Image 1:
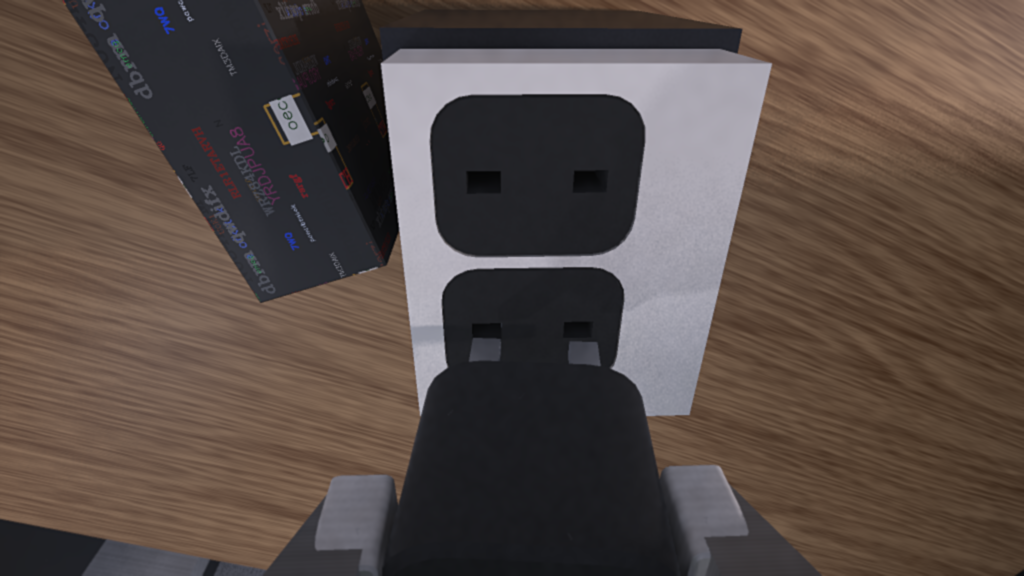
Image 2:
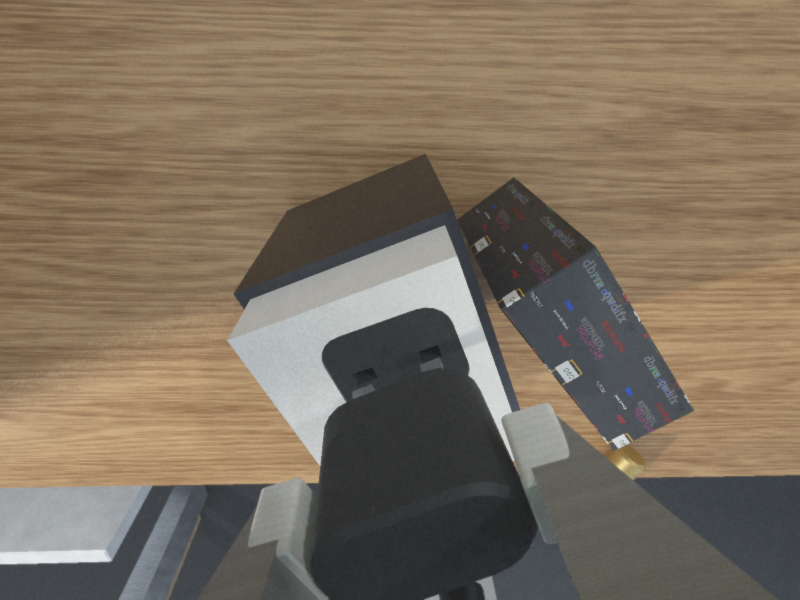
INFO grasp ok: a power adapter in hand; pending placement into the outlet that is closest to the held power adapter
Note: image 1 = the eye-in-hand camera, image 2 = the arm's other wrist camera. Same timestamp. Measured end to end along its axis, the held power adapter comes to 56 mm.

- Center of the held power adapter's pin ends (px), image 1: [534, 345]
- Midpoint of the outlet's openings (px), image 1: [532, 330]
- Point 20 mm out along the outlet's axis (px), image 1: [539, 385]
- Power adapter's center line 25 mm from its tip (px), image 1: [533, 430]
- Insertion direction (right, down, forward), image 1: [-0.04, -0.50, 0.86]
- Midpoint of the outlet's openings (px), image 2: [396, 365]
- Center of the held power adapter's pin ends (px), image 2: [397, 378]
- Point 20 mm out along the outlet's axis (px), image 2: [399, 411]
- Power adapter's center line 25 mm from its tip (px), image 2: [406, 436]
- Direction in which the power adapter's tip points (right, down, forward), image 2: [-0.10, -0.40, 0.91]
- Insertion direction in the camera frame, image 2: [-0.04, -0.49, 0.87]
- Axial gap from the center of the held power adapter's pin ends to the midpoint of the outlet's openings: 6.2 mm
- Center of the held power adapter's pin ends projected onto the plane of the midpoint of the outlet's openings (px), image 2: [397, 365]
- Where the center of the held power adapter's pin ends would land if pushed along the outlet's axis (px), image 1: [532, 330]
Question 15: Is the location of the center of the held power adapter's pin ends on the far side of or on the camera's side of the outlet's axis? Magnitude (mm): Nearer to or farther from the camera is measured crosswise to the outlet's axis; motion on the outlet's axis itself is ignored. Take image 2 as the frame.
0.2 mm to the far side
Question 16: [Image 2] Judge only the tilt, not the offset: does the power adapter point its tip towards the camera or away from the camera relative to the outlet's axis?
Away
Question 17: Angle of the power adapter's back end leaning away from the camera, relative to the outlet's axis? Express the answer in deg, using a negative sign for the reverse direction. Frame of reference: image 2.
-5
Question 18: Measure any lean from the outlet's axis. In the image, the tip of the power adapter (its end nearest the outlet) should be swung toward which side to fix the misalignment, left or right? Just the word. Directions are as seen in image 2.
right
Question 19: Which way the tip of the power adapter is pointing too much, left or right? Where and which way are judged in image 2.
It points too much to the left.
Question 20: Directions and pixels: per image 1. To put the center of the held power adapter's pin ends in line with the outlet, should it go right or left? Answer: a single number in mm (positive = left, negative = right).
0.0
